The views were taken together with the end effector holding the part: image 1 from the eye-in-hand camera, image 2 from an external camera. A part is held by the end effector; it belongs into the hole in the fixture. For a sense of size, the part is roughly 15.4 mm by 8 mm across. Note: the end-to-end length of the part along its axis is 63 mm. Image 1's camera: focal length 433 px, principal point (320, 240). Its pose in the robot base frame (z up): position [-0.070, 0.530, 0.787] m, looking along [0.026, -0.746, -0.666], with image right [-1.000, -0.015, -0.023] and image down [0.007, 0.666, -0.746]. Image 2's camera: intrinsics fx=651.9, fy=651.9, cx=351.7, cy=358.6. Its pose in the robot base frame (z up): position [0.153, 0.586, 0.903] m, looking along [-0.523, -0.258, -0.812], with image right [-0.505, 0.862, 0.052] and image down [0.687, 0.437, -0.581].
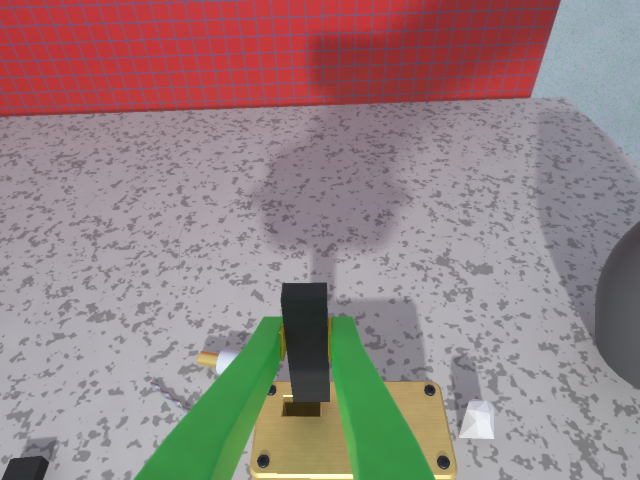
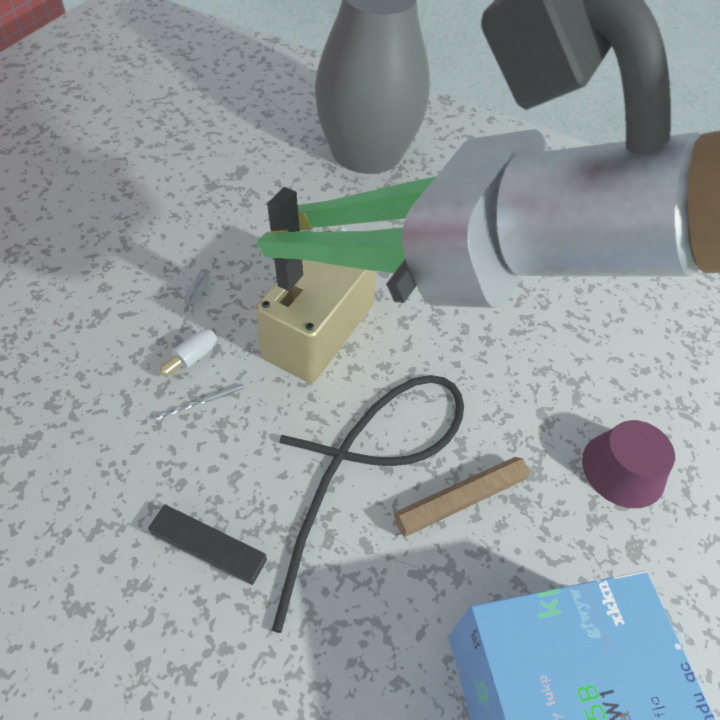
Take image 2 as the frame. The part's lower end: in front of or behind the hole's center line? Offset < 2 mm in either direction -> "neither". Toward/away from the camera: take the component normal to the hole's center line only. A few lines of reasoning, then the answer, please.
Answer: Image 2: tip at (290, 281), hole at (289, 294)
Image 1: tip at (311, 394), hole at (301, 405)
Let g be the gap along the axis, d the offset away from image 2's camera, and s the offset to the right in image 2
s ≈ 1.1 mm
In image 2 it looks 7.8 mm out along the axis: 0.66 g + 0.75 d = 7.8
In image 1 it looks 4.7 mm across the axis (right is positive): 0.89 d + 0.45 s = 4.7
Solving: g = 6.4 mm, d = 4.7 mm
=> behind
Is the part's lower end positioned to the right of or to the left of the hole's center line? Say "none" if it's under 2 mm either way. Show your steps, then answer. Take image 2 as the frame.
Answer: Tip at (290, 281), hole at (289, 294)
Gap along the axis ≈ 6.3 mm
Pushed straight in, it lands at (291, 288)
Its miss has a component of 1.8 px to the right
Scale that way ≈ 1.69 px/mm
Offset = 1.8 / 1.69 = 1.1 mm
=> none
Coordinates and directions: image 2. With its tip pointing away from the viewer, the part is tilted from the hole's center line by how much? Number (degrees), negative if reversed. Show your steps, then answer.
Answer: Tip at (290, 281)
50 mm back along its center line: (283, 215)
If it were straight, that would be at (288, 217)
The difference has a component of 1.6 px away from the viewer
At about 1.3 px/mm, that's 1.6 / 1.3 = 1.2 mm
Its upper end leans asin(1.2 / 50) = 1° that way, so its tip points toward the viewer
=> -1
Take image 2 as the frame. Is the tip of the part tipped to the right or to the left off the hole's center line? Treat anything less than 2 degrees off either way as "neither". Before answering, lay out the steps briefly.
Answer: Tip at (290, 281)
50 mm back along its center line: (283, 215)
If it were straight, that would be at (288, 217)
The difference has a component of 4.5 px to the left
At about 1.91 px/mm, that's 4.5 / 1.91 = 2.4 mm
Its upper end leans asin(2.4 / 50) = 3° that way, so its tip points to the right
=> right
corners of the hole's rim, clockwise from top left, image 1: (283, 396), (320, 396), (320, 415), (282, 415)
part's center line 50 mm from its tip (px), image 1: (306, 315)
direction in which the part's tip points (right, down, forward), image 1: [0.03, 0.78, 0.63]
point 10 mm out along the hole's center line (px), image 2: (289, 283)
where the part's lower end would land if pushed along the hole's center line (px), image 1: (312, 401)
